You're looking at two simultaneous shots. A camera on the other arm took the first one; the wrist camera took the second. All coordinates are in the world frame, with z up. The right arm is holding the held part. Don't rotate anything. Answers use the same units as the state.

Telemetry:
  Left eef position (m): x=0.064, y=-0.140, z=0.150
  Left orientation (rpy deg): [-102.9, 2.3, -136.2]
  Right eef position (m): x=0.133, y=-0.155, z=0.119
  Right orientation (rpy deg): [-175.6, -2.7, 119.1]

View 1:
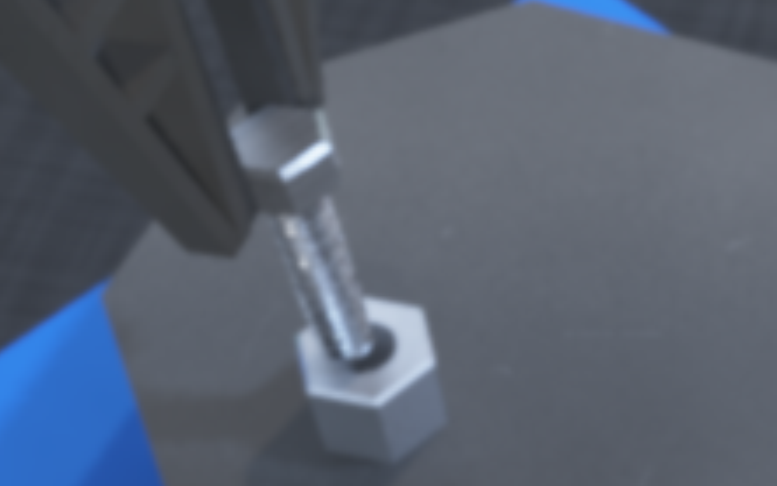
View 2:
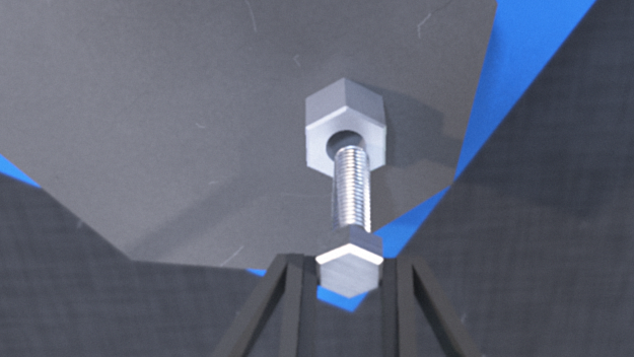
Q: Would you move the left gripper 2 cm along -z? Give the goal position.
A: x=0.064, y=-0.140, z=0.130
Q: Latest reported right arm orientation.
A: [-175.6, -2.7, 119.1]
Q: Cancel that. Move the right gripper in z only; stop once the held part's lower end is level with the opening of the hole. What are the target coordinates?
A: x=0.133, y=-0.155, z=0.118
